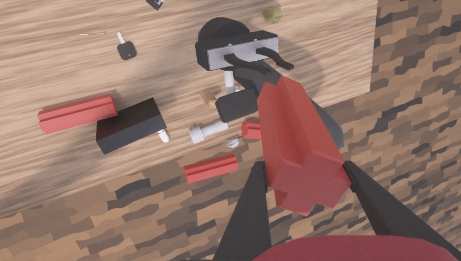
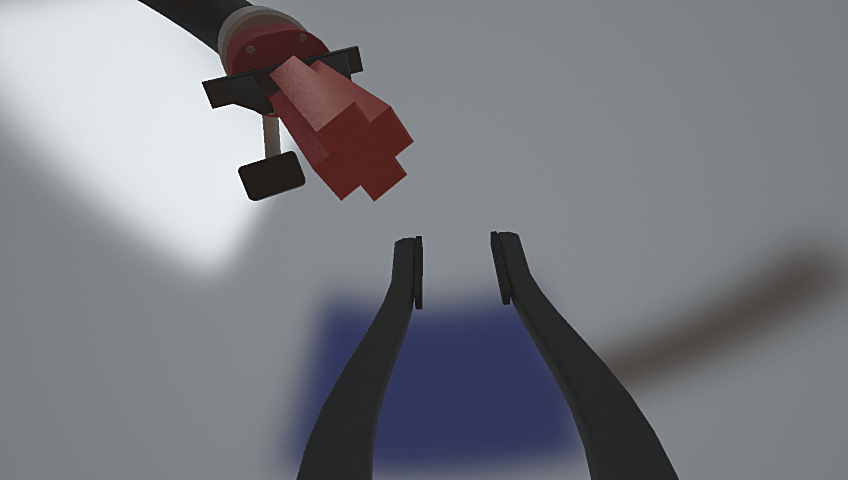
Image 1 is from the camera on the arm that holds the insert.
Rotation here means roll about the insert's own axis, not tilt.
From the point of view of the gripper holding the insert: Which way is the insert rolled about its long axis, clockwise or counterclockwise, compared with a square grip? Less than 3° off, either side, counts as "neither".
Clockwise

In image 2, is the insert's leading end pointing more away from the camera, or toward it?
Toward

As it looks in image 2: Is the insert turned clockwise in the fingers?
No
